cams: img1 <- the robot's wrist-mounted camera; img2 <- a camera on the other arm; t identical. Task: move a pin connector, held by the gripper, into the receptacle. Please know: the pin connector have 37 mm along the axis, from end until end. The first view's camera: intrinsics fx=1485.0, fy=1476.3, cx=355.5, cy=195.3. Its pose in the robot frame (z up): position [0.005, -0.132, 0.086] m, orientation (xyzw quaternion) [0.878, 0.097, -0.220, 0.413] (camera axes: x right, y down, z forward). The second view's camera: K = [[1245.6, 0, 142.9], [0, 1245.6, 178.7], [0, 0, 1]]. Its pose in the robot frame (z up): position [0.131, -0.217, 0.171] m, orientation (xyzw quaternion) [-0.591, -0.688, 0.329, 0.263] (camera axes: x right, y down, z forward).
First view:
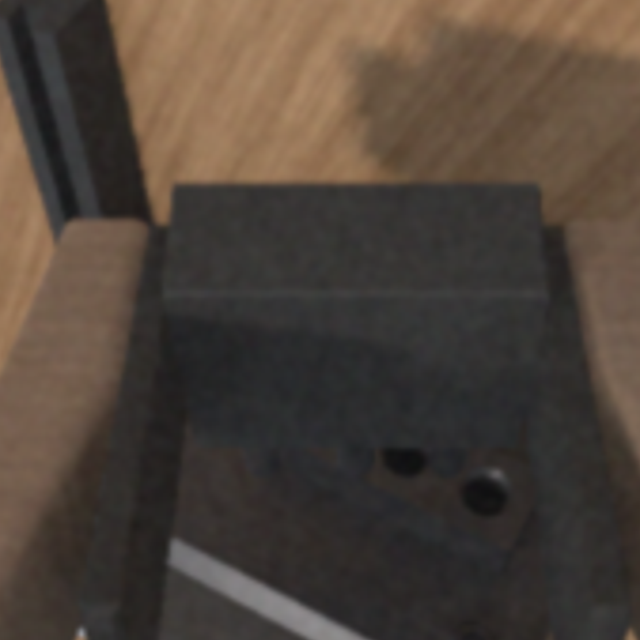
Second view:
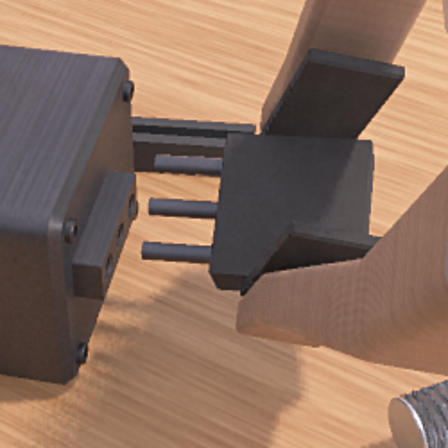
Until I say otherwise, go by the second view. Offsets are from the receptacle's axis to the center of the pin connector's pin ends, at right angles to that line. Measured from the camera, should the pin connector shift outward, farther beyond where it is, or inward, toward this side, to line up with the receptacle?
Outward
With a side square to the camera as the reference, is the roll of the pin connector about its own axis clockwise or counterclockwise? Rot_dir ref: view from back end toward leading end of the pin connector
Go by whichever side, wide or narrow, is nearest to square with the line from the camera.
Clockwise
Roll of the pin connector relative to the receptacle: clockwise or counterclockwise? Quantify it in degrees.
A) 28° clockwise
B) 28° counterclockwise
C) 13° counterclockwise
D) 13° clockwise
B
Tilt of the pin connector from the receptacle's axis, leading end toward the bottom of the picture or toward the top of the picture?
Down
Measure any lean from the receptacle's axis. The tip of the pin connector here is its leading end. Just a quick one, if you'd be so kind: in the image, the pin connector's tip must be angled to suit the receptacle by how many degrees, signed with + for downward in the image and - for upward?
-4°
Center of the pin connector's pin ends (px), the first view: (355, 461)
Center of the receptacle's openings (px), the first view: (406, 453)
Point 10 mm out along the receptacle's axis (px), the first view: (415, 398)
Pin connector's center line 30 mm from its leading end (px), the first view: (355, 288)
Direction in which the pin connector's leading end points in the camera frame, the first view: [0.00, 0.55, 0.83]
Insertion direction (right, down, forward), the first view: [-0.05, 0.61, 0.79]
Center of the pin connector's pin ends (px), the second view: (150, 206)
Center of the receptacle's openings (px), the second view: (120, 235)
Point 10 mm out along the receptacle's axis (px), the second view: (176, 243)
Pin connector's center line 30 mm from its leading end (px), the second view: (325, 217)
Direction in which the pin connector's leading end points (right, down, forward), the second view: [-0.97, -0.06, 0.24]
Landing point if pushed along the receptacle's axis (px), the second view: (123, 202)
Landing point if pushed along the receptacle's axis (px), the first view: (353, 486)
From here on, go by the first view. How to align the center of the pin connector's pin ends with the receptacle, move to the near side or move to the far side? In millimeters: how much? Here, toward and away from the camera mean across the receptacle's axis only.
Far side, 4.0 mm
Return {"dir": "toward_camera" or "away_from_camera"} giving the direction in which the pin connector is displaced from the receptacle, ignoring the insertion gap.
{"dir": "toward_camera"}
